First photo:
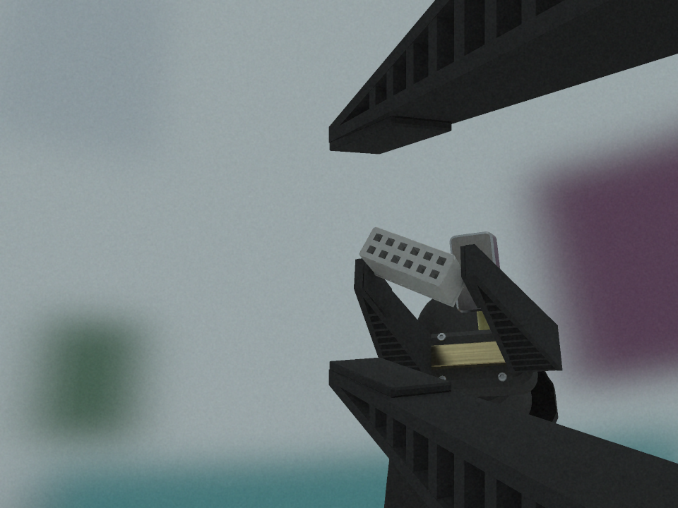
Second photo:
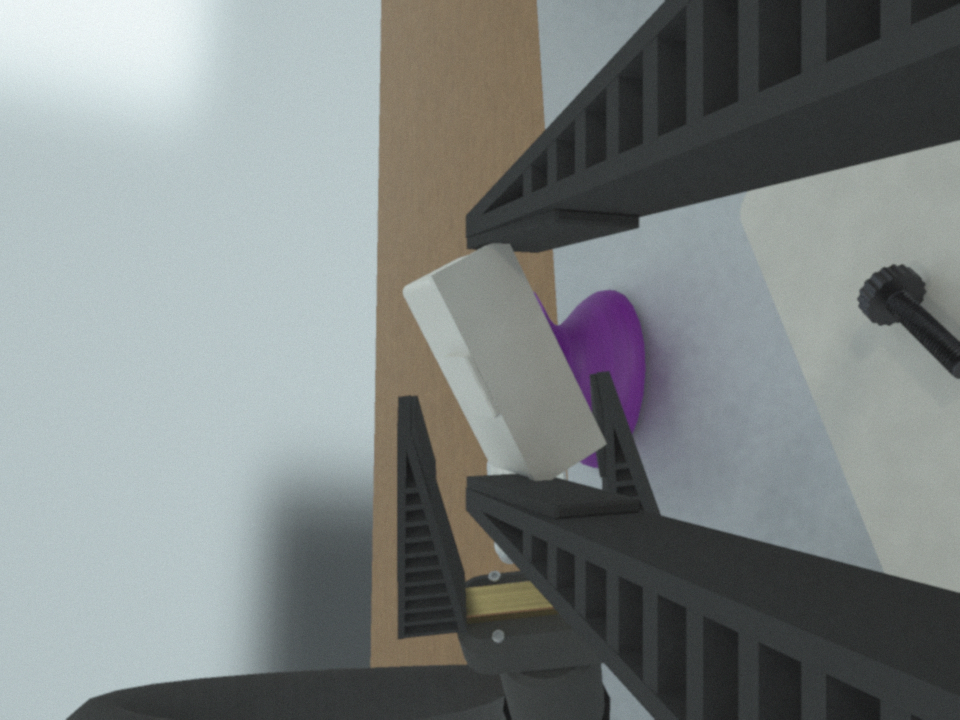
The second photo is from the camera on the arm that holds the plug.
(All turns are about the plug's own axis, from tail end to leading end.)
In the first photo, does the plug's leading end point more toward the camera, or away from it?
Toward
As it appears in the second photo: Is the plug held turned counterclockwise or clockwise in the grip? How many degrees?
Counterclockwise, 28°
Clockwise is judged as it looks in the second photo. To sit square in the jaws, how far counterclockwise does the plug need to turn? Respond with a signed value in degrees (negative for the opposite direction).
-28
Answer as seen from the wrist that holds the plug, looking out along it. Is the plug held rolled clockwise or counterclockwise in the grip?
Counterclockwise
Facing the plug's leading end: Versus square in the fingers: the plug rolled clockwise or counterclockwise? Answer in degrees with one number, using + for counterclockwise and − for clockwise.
-28
